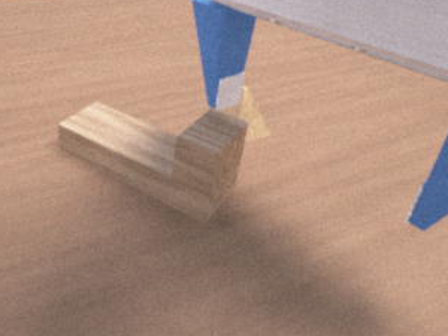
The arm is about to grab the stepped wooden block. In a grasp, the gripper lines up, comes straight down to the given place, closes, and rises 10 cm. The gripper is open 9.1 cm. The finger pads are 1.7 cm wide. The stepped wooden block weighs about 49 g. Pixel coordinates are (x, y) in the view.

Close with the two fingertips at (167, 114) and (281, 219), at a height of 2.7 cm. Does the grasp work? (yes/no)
yes
